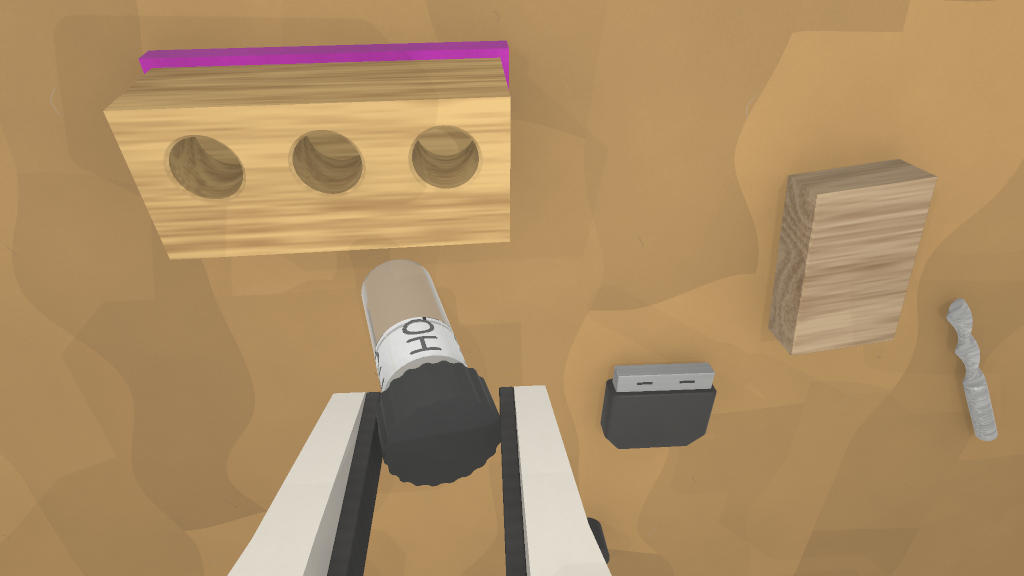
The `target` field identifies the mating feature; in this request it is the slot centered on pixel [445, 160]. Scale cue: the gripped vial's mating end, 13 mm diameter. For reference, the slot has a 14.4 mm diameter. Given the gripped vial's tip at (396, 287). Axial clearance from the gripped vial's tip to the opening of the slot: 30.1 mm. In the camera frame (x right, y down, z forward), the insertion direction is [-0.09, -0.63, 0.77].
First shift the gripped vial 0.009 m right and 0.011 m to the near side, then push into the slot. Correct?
Not yet. Tilt the gripped vial's rear end 12 deg left and 6 deg to the far side, pivoting on its tip. Then make that move, and push it straight in.
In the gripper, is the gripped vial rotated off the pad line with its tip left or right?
Left
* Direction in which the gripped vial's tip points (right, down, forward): [-0.31, -0.53, 0.78]
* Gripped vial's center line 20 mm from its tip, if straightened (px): (390, 365)
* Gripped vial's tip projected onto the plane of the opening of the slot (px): (404, 203)
